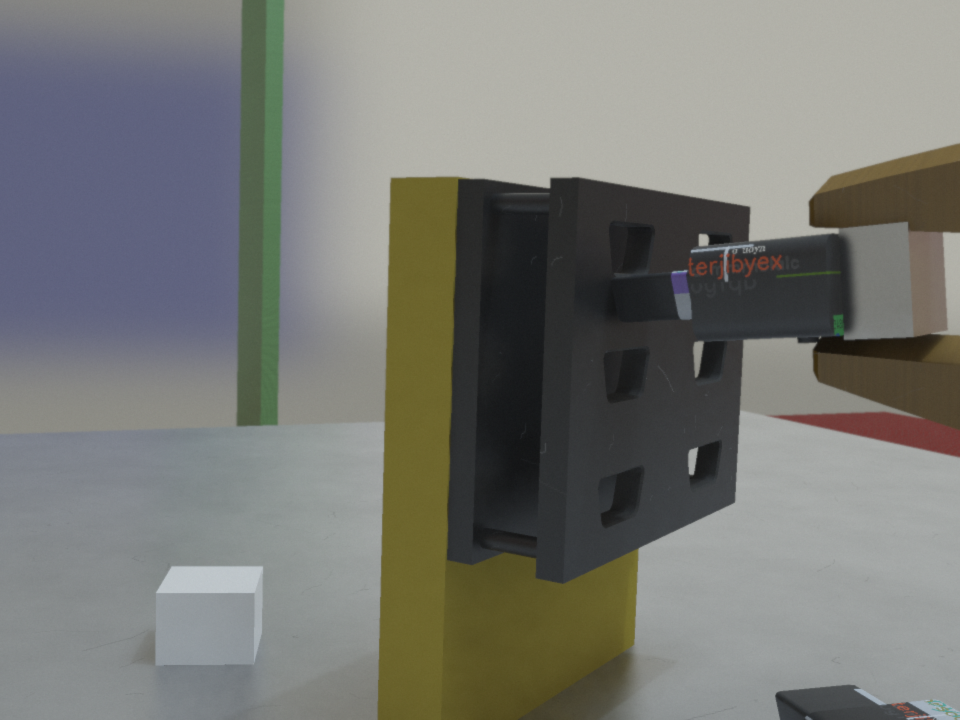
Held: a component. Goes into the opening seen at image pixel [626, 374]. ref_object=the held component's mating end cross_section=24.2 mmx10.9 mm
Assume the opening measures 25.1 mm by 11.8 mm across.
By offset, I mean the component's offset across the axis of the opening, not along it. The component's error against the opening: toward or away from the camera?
Toward
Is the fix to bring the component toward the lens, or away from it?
Away from the lens, 1.1 mm.
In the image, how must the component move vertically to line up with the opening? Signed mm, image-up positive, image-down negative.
-18.4 mm
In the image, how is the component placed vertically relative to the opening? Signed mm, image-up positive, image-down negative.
+18.4 mm
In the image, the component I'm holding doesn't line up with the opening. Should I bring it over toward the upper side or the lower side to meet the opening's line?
lower
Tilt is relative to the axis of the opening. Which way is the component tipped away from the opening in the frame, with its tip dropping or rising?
dropping
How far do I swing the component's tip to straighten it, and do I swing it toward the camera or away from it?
5°, toward the camera
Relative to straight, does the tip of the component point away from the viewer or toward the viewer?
away
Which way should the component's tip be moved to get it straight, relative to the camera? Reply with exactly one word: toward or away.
toward
